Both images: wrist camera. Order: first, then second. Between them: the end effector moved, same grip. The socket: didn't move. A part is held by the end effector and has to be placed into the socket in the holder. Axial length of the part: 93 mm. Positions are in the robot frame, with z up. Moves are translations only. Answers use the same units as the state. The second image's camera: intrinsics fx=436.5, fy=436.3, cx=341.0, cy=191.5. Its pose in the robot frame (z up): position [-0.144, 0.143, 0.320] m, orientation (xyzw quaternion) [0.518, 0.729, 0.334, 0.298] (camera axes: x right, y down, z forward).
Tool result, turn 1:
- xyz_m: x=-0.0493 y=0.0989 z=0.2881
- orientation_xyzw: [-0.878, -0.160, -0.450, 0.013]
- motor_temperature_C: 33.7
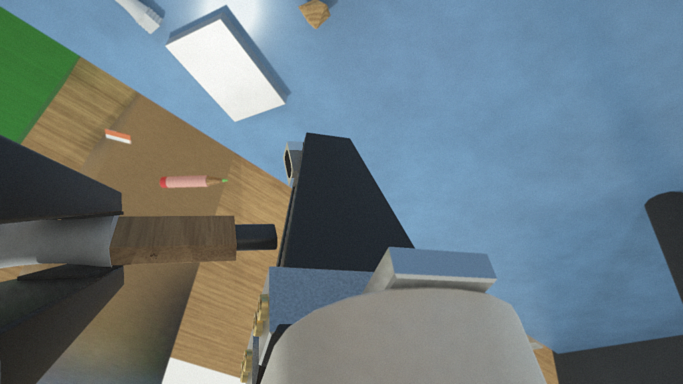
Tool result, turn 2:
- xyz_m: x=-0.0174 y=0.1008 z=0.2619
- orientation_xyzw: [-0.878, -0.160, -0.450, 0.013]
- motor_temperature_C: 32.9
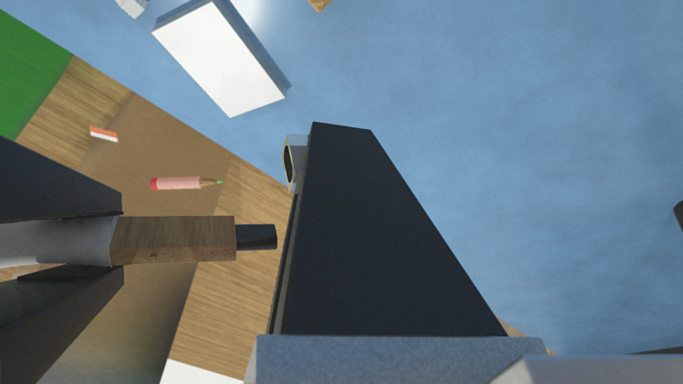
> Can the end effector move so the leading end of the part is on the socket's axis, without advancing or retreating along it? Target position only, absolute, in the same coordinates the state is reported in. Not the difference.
x=-0.0429 y=0.0980 z=0.2533
